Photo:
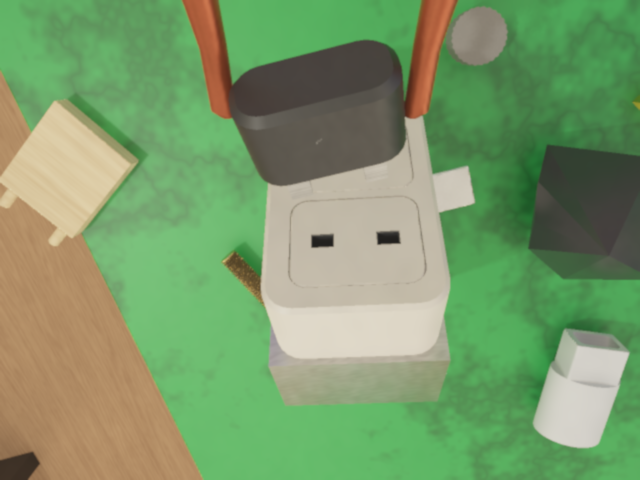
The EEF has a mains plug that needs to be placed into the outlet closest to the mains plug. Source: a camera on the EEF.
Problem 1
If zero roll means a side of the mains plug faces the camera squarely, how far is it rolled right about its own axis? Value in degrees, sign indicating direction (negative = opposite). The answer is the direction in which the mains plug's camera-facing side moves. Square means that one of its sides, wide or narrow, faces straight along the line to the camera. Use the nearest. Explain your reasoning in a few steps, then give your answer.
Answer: Across its leading end, its midline runs from (292, 195) to (386, 173)
Square to the camera, that would run from (292, 196) to (386, 172)
So it's rolled about 1° left
Answer: -1
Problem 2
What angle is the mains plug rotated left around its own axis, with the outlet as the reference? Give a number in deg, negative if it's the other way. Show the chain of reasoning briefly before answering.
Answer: Across its leading end, its midline runs from (292, 195) to (386, 173)
Matched to the outlet, that would run from (291, 189) to (387, 178)
So it's rolled about 8° right
Answer: -8
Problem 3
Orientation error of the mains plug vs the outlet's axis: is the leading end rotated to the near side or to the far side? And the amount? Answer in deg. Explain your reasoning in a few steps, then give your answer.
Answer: Leading end at (339, 184)
30 mm back along its center line: (321, 113)
If it were straight, that would be at (332, 103)
The difference has a component of 8.3 px to the near side
At about 2.77 px/mm, that's 8.3 / 2.77 = 3.0 mm
Its rear end leans asin(3.0 / 30) = 6° that way, so its leading end points to the far side
Answer: Far side, 6°
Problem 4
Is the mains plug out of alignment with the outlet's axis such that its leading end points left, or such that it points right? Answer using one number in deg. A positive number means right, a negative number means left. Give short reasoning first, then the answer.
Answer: Leading end at (339, 184)
30 mm back along its center line: (321, 113)
If it were straight, that would be at (332, 103)
The difference has a component of 12.1 px left
At about 4.11 px/mm, that's 12.1 / 4.11 = 2.9 mm
Its rear end leans asin(2.9 / 30) = 6° that way, so its leading end points right
Answer: 6
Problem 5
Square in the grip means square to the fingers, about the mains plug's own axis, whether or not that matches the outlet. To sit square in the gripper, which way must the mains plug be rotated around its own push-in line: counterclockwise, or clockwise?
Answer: It must be rotated clockwise, by 9 degrees.
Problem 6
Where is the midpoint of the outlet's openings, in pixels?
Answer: (355, 239)
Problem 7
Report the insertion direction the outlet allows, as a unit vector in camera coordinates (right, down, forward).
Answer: [0.08, 0.57, 0.82]
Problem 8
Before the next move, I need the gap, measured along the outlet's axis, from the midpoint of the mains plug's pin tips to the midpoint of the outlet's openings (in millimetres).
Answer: 27.9 mm
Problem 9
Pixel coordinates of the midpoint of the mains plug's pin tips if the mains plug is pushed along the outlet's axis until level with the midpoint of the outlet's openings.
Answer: (343, 239)
